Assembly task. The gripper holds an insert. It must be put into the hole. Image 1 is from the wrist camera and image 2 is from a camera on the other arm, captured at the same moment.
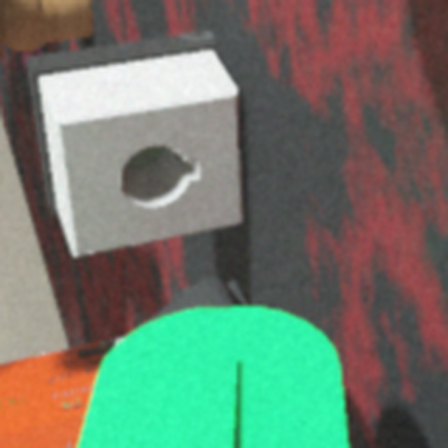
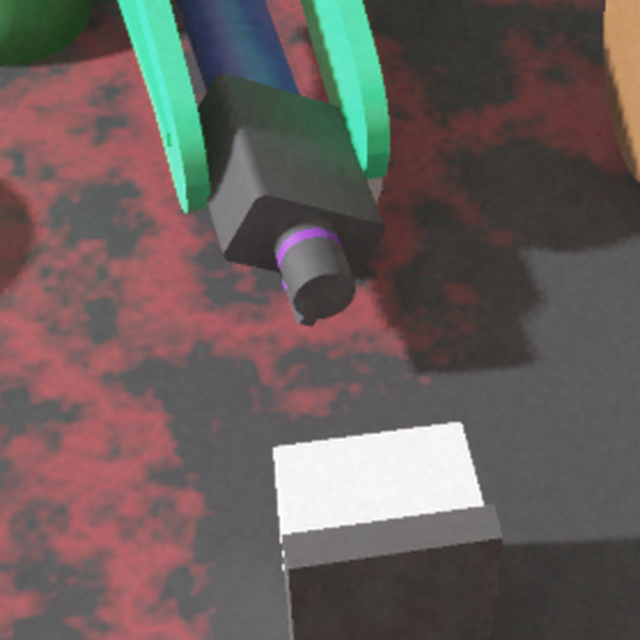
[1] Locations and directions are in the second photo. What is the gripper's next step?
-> Tilt the insert's back end 5° to the right, pivoting on its leading end. Twist it 29° clockwise, as seen from its back end. Shift the insert 2 mm further from the camera. Then guide it straight in.
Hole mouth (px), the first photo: (155, 176)
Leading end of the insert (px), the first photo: (198, 313)
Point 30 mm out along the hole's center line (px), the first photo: (223, 323)
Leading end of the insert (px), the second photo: (324, 296)
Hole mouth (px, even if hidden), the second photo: (367, 496)
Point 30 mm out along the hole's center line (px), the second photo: (322, 294)
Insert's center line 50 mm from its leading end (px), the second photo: (228, 21)
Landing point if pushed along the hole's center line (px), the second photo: (367, 485)
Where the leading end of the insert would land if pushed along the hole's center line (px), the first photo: (139, 178)
